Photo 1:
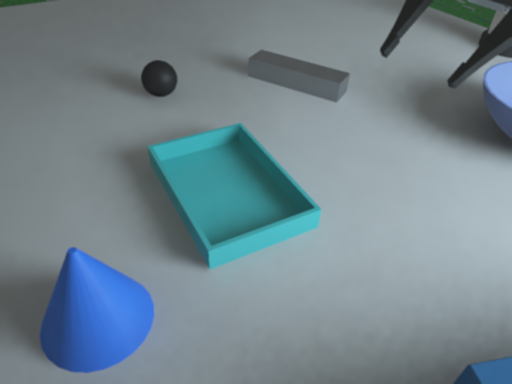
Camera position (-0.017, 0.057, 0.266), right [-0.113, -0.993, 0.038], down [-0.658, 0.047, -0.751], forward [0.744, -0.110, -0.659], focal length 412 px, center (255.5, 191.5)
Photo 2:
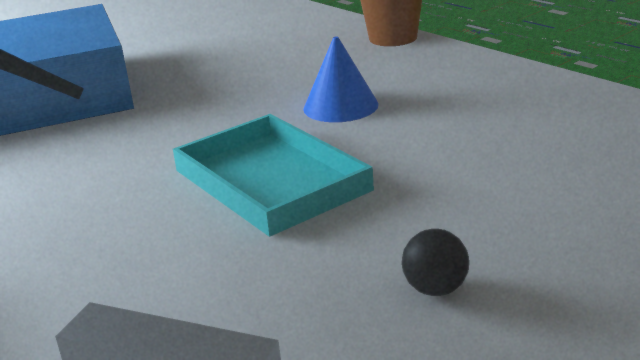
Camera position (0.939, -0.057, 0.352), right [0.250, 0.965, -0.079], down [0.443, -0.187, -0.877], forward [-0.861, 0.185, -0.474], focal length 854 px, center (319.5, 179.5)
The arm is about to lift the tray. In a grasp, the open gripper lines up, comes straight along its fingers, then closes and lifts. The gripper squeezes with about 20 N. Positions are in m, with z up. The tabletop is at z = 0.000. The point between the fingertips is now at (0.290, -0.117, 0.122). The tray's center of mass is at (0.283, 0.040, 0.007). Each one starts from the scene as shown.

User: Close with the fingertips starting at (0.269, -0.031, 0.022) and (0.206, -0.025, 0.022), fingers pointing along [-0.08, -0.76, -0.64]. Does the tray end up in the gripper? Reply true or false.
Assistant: false

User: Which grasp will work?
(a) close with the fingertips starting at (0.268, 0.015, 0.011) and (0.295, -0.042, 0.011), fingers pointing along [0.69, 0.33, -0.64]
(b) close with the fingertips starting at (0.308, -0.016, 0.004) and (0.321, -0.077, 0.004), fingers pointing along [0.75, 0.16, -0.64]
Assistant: (a)

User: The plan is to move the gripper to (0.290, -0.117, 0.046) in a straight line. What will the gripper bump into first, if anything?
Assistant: Nothing

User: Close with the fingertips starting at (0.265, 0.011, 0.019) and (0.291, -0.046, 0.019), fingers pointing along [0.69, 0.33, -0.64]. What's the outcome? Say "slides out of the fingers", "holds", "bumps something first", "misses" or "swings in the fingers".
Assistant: holds

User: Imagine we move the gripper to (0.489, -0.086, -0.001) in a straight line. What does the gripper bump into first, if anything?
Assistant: The steel bar

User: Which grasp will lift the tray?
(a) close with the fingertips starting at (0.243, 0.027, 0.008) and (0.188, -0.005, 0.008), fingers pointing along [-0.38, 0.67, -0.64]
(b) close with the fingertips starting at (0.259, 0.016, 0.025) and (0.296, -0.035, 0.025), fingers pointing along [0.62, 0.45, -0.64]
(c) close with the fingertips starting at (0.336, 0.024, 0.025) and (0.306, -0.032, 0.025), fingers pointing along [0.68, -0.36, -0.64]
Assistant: (a)

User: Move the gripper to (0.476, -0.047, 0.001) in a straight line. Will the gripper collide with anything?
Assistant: Yes.

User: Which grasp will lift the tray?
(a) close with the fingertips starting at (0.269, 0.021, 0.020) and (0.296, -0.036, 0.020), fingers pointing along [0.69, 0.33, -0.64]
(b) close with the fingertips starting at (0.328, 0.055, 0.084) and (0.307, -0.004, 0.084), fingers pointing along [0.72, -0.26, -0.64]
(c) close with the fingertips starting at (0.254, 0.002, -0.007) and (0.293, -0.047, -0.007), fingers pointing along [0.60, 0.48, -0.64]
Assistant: (a)

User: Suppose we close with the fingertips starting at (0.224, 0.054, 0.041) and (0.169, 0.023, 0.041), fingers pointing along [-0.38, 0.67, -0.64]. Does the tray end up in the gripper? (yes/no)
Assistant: no

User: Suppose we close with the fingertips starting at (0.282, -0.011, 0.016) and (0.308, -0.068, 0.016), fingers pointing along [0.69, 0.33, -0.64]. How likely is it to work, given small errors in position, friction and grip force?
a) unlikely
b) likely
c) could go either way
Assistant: c
